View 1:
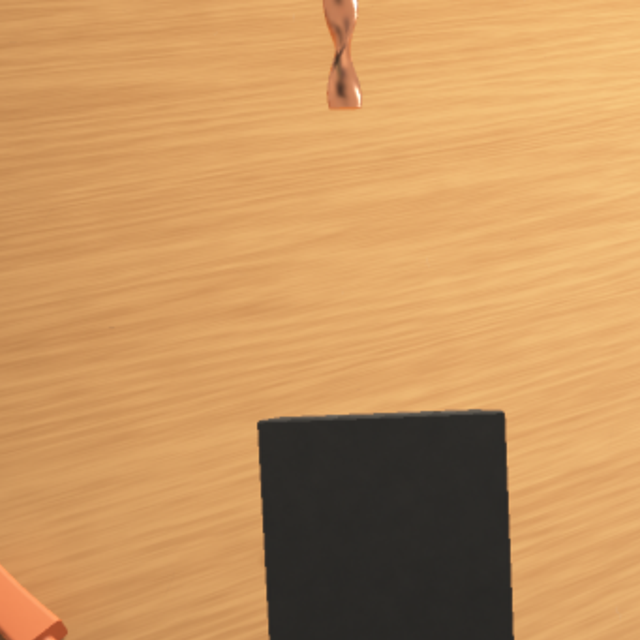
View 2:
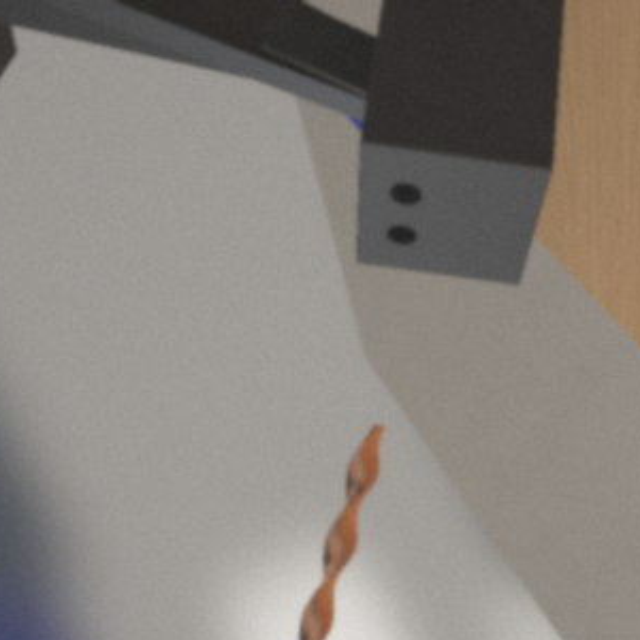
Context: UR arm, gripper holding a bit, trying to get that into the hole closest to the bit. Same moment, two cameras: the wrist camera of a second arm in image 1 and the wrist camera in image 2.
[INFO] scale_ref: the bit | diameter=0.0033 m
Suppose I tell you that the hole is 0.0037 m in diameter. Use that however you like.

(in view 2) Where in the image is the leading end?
(376, 429)
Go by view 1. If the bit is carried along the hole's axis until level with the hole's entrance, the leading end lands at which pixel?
(359, 415)
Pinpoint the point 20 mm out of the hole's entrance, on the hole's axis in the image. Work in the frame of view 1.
(334, 208)
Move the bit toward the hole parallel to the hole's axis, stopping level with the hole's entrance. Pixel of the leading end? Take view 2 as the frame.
(406, 202)
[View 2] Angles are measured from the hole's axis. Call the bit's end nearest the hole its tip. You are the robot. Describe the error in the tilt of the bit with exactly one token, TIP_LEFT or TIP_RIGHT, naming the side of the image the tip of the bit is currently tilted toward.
TIP_RIGHT
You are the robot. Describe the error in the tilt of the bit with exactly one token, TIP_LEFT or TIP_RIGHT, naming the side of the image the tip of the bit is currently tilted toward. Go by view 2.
TIP_RIGHT
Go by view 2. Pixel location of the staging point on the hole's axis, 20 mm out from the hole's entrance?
(385, 344)
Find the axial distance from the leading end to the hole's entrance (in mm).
29.6 mm
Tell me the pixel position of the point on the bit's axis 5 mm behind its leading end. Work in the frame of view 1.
(342, 53)
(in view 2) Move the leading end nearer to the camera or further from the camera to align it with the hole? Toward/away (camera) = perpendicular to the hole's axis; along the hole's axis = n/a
nearer
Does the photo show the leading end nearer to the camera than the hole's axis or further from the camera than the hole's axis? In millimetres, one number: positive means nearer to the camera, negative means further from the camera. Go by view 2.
-1.5
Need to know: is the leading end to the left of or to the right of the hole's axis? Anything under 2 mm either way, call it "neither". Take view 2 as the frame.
neither
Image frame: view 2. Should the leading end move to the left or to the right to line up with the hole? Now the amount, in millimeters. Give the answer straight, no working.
left, 0.2 mm
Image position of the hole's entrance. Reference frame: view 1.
(344, 416)
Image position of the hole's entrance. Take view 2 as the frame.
(405, 194)
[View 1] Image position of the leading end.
(345, 108)
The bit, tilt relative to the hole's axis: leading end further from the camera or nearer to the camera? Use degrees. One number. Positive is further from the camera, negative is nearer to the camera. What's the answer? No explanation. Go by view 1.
9
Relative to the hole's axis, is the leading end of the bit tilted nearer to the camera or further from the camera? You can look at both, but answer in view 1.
further
